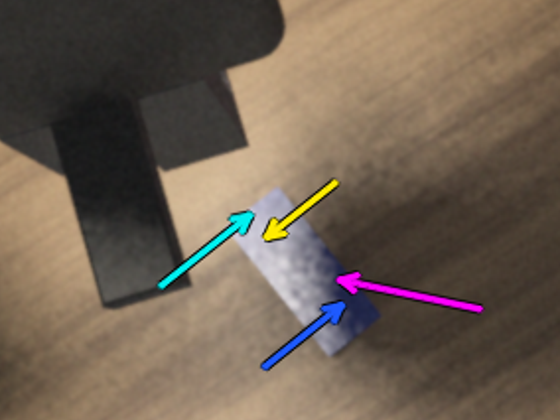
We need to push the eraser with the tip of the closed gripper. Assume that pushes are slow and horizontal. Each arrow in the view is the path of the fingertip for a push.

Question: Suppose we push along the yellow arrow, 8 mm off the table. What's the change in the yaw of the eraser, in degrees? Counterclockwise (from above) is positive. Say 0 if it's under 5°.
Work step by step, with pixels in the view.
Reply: The push goes from (335, 182) to (267, 237).
In the view, it goes mostly left.
The center of mass is at (304, 272).
The push's line passes above the center of mass.
Pushing left, above the center of mass, turns it counterclockwise.
Answer: 42
